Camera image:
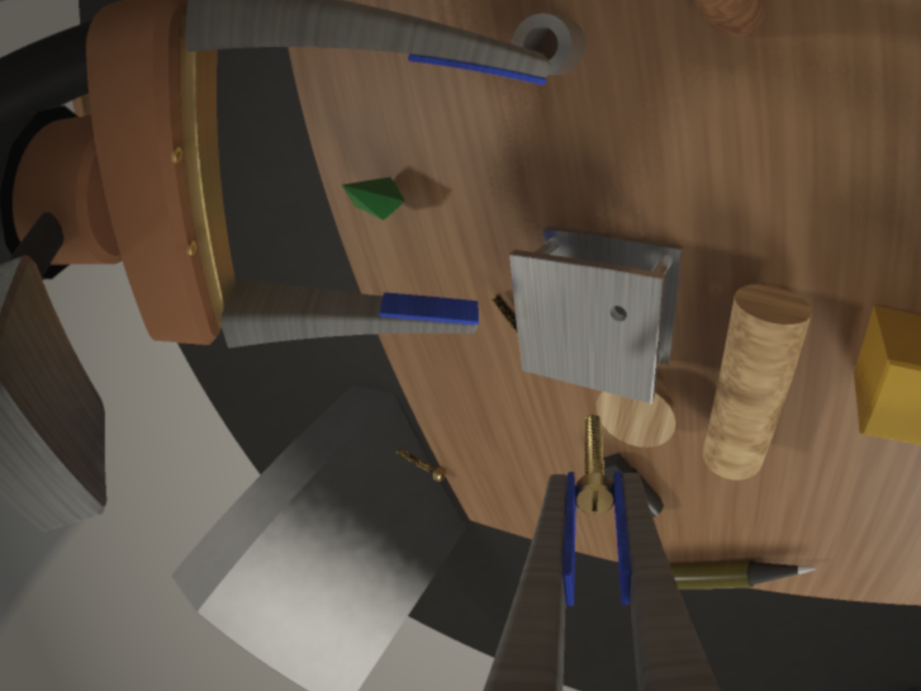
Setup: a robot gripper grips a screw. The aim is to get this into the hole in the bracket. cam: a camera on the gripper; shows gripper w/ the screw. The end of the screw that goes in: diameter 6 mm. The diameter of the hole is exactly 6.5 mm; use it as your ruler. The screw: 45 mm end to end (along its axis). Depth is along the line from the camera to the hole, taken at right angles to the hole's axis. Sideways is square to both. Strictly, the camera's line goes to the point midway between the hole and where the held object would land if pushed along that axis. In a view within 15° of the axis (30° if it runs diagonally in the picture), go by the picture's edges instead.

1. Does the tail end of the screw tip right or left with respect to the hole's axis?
right
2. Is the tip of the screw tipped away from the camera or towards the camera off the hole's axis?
away
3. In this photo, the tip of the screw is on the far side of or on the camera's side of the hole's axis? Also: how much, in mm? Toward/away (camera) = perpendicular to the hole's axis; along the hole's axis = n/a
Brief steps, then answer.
Tip at [593, 420], hole at [618, 313]
Gap along the axis ≈ 23.5 mm
Pushed straight in, it lands at [615, 382]
Its miss has a component of 59.8 px away from the camera
Scale that way ≈ 2.03 px/mm
Offset = 59.8 / 2.03 = 29.5 mm
=> far side, 29.5 mm
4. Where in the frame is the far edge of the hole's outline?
[614, 319]
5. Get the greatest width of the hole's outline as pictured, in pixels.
18 px
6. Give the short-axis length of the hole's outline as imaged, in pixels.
14 px
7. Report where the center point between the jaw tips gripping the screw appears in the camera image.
[594, 487]
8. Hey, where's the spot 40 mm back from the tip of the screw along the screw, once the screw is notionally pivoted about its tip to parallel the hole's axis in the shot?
[545, 503]
